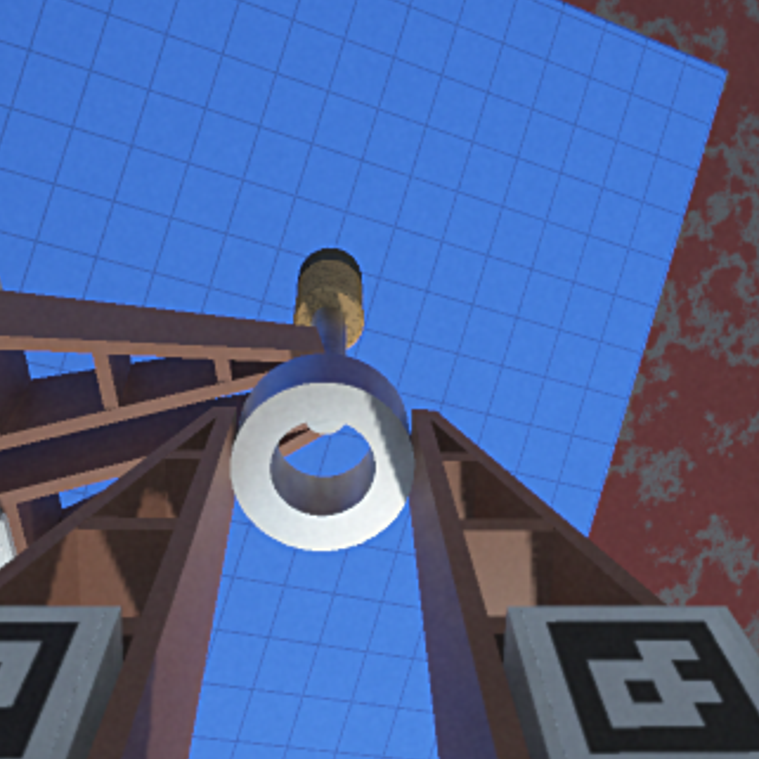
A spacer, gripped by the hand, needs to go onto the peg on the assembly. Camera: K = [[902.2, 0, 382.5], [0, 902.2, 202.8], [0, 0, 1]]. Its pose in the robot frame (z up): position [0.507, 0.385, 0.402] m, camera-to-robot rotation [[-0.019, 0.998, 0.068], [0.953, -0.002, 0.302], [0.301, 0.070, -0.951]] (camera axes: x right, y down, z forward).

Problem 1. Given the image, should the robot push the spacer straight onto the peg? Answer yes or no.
Yes. It's lined up and straight, so guide it straight on.

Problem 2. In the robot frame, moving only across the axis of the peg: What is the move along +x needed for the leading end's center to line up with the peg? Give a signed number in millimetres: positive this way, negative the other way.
2.1

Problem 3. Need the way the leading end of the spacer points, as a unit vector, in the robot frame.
[-0.15, 0.25, -0.96]

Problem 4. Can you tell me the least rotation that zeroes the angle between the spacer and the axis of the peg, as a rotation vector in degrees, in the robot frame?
[0, 0, 0]

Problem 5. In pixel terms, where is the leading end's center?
[324, 432]

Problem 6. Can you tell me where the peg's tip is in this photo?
[325, 413]

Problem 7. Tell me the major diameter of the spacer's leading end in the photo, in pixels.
170 px

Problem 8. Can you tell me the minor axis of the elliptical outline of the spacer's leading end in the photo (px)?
155 px

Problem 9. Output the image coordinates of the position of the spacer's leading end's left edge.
[239, 430]

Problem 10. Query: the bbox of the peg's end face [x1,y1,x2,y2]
[303, 393, 347, 434]

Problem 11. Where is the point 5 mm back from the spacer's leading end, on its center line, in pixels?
[323, 449]

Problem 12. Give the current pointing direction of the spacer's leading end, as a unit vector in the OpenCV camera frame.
[-0.05, -0.21, 0.98]

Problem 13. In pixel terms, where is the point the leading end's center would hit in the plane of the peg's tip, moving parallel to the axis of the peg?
[325, 400]

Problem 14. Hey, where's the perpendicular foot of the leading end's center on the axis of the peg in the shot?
[324, 446]
